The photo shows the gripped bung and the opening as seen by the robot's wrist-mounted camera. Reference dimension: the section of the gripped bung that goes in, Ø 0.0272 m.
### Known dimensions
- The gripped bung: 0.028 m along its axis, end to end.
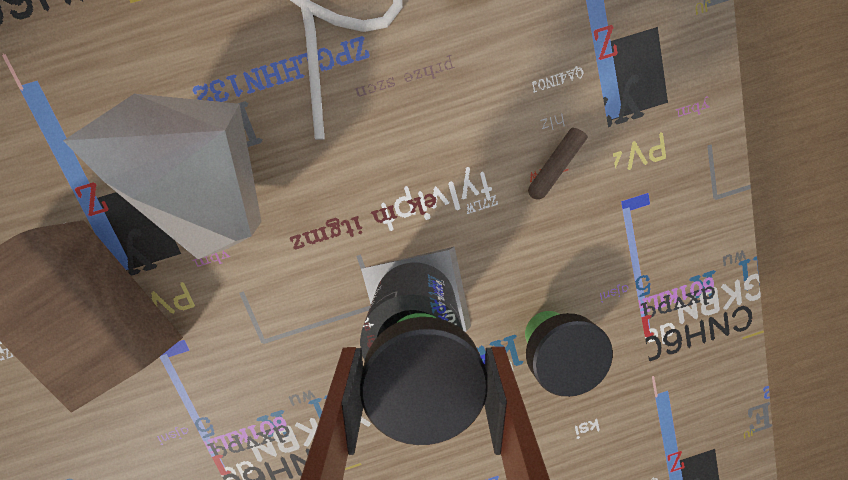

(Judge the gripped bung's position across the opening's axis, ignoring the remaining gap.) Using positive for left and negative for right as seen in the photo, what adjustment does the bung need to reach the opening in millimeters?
+2.6 mm
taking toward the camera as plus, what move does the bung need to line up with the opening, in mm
-1.8 mm
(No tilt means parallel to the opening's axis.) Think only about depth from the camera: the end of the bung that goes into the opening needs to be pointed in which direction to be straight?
Toward the camera
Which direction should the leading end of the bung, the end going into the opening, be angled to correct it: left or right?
right
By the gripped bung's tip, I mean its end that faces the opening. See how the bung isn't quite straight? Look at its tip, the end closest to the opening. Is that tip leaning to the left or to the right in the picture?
Left
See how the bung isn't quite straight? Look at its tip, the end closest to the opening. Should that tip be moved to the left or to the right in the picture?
Right
